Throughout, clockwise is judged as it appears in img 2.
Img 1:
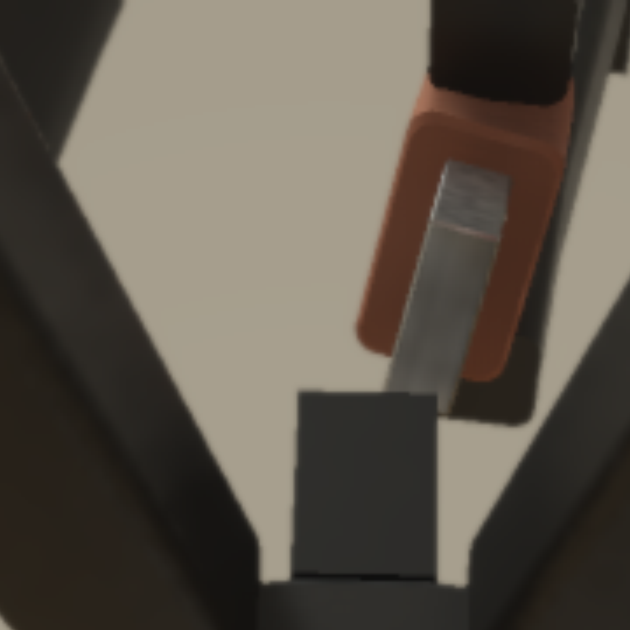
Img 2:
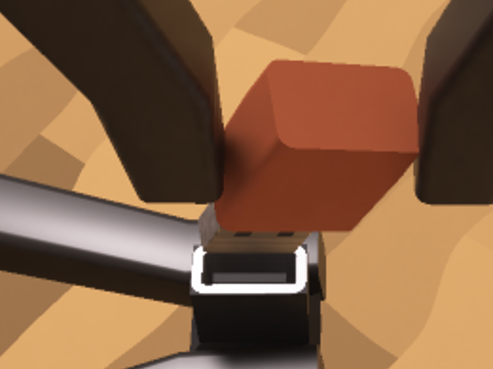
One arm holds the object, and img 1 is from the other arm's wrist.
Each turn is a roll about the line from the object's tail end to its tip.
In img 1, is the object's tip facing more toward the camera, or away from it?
toward

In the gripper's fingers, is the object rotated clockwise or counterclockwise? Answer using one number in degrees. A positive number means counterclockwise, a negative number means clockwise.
+10

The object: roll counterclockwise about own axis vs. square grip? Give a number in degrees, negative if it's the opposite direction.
+10
